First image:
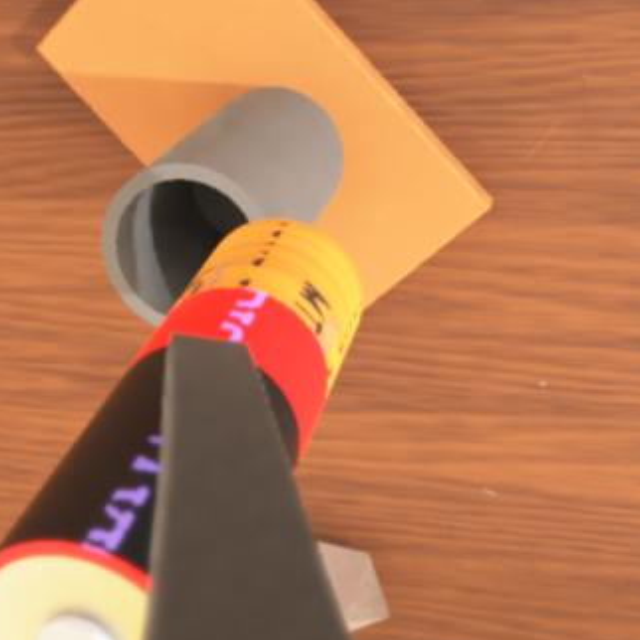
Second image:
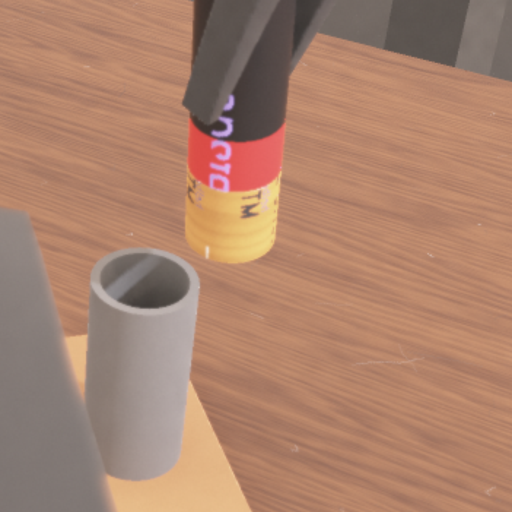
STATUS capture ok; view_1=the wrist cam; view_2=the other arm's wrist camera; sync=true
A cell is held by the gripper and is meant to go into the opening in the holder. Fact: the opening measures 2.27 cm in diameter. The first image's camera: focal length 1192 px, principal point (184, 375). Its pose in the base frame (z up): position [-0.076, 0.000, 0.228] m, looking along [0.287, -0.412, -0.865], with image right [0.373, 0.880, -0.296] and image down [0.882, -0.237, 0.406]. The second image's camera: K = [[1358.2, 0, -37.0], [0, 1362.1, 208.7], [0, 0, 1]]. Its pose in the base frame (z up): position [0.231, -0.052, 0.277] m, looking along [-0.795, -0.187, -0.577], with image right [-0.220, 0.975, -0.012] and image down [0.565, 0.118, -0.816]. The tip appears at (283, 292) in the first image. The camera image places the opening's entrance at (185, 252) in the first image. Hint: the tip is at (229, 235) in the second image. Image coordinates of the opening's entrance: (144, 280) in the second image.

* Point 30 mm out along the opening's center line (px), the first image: (117, 325)
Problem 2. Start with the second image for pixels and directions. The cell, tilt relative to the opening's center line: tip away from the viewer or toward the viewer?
Away
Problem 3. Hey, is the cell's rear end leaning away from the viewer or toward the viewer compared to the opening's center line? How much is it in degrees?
4° toward
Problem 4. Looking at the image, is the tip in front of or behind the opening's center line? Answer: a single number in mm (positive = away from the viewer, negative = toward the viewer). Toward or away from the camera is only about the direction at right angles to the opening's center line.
-5.2
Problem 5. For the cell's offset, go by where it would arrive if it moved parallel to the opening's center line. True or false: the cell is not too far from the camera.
True
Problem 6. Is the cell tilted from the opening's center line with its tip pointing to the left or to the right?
Right
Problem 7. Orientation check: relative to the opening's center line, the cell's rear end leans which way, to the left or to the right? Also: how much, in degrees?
3° left
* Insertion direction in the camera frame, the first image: [0.30, -0.41, 0.86]
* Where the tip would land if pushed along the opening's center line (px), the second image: (221, 301)
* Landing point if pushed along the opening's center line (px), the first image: (314, 244)
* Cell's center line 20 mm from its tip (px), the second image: (233, 168)
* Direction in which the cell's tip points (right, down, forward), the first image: [0.31, -0.48, 0.82]
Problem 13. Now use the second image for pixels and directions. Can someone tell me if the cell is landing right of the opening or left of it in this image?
It's landing right of it.
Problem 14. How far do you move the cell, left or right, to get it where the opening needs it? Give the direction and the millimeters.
19.2 mm left
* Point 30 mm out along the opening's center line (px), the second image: (152, 181)
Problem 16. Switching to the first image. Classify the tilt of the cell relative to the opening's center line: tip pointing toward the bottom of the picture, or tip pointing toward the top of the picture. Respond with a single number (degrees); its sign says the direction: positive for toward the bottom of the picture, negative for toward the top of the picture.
-5
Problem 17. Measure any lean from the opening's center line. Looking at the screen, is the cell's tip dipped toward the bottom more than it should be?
No
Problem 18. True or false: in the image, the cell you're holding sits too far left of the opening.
False
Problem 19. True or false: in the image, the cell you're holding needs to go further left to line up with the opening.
True
